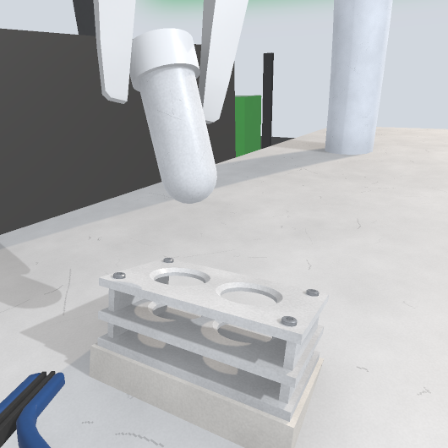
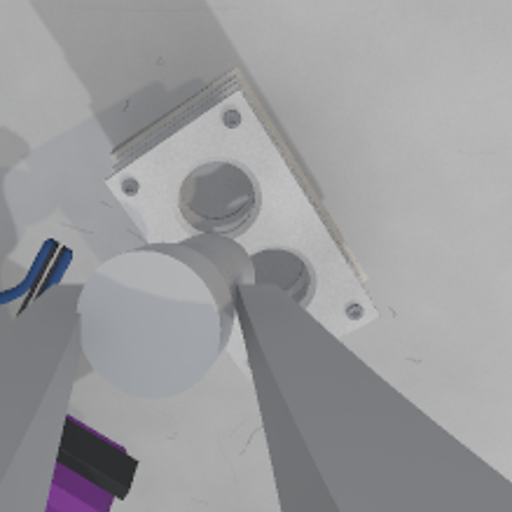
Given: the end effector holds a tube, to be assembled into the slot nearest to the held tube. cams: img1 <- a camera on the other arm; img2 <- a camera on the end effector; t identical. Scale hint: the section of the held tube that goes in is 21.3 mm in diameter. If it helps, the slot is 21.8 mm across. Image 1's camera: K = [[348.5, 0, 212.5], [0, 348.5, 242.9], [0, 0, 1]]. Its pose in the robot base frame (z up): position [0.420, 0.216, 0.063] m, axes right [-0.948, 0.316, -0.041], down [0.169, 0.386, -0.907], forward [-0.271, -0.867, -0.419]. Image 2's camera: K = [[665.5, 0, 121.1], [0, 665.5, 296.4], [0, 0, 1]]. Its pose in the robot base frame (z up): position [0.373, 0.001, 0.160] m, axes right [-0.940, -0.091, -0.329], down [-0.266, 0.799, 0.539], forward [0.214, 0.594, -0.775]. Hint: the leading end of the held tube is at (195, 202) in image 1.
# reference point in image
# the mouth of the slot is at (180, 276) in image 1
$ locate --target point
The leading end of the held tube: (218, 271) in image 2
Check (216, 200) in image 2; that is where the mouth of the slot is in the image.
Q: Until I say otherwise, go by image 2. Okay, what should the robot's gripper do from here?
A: Swing the tube's rear end 12° right and 14° to the far side, pivoting on its leading end. Move the tube 8.4 mm to the near side. Then push it straight in.
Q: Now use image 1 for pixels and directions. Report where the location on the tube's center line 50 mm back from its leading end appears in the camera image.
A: (164, 70)
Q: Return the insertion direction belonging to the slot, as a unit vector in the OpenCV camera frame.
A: [-0.08, 0.98, 0.20]
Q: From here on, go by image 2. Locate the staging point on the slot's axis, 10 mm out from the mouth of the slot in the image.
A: (216, 211)
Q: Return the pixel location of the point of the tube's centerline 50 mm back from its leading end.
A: (159, 315)
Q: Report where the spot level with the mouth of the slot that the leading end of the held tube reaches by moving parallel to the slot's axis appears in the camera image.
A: (217, 228)
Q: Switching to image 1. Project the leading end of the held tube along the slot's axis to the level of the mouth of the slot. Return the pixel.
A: (189, 282)
